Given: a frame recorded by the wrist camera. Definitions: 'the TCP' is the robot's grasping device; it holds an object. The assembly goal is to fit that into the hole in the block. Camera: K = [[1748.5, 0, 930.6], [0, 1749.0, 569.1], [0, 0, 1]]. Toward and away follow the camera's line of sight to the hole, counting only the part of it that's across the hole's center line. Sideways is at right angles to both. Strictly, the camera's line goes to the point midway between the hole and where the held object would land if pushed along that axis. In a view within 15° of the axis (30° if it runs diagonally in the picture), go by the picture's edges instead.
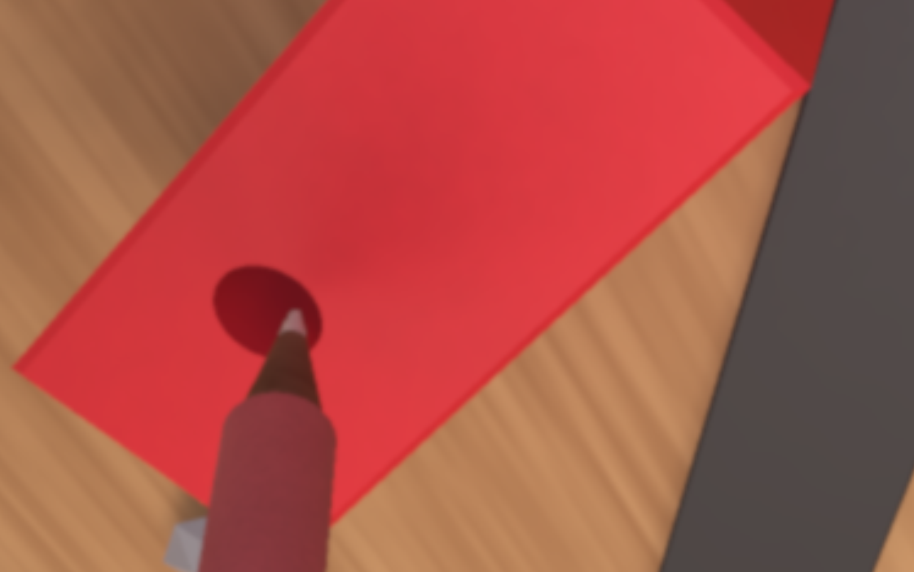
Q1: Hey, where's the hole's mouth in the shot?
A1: x=268, y=313
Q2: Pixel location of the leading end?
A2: x=295, y=314
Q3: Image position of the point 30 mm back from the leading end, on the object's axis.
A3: x=273, y=491
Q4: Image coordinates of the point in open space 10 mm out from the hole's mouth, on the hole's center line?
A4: x=231, y=366
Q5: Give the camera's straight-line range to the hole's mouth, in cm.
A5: 18.8 cm
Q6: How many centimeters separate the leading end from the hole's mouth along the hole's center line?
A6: 0.3 cm
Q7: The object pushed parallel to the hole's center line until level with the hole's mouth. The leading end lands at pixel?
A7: x=307, y=296
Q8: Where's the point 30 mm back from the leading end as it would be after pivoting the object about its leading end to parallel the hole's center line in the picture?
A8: x=176, y=496
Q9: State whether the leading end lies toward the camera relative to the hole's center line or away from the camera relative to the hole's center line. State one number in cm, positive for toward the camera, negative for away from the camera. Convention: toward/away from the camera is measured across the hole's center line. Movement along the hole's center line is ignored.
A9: 0.4
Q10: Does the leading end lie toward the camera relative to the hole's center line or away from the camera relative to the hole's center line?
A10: Toward
